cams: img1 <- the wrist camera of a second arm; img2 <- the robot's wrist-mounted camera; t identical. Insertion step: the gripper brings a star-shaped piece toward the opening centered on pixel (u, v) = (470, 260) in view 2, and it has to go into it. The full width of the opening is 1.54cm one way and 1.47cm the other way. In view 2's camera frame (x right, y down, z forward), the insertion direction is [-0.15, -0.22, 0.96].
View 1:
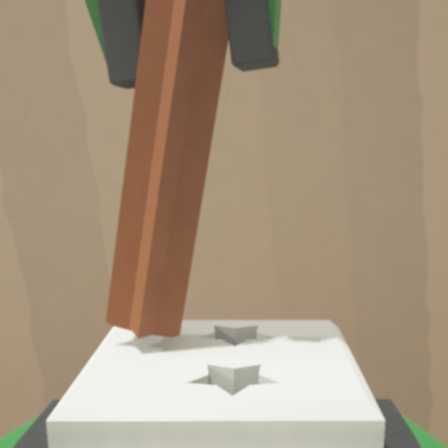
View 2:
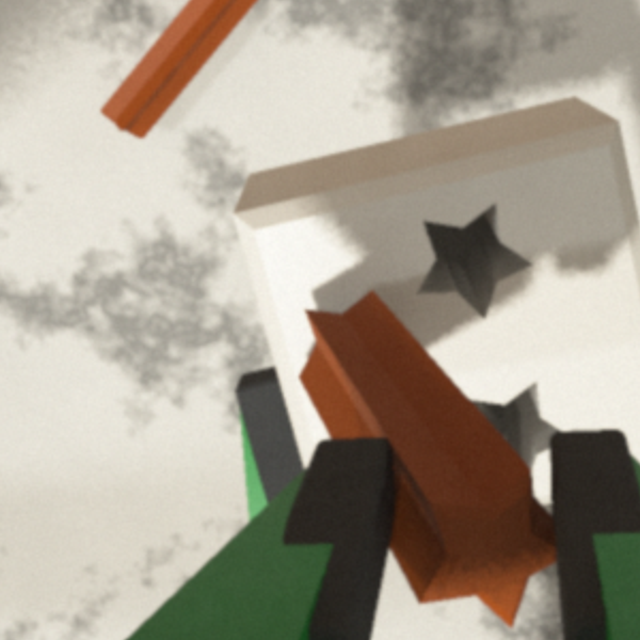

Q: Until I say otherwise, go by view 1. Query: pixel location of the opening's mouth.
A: [235, 334]
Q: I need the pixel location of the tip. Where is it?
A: [144, 328]
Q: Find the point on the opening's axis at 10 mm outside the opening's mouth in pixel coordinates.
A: [235, 286]
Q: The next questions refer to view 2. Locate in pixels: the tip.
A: [347, 342]
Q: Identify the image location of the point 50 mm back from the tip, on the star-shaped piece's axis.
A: [459, 500]
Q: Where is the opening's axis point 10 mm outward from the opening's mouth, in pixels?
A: [479, 279]
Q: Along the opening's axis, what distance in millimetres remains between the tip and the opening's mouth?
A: 2.8 mm
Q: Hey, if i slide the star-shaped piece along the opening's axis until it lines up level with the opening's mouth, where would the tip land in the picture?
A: [347, 335]
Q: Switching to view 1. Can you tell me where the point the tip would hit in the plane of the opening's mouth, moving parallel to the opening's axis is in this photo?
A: [145, 342]
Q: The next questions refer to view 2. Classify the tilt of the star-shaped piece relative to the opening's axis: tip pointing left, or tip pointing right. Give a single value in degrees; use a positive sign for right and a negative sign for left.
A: -11
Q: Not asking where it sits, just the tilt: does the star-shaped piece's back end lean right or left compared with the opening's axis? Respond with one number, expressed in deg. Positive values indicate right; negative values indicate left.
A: 11
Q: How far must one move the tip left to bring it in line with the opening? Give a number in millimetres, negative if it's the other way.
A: -15.8
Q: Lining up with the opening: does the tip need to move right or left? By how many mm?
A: right, 15.8 mm
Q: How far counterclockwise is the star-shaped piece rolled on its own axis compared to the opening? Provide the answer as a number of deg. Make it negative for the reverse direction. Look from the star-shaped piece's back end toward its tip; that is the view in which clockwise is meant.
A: -1
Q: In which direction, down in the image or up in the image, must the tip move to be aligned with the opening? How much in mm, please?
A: up, 9.2 mm
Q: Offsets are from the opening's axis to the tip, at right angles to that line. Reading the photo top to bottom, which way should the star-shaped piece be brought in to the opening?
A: Toward the top
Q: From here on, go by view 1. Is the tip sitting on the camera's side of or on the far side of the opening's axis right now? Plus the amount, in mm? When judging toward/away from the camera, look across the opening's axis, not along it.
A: camera's side, 4.1 mm
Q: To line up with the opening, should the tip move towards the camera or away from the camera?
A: away
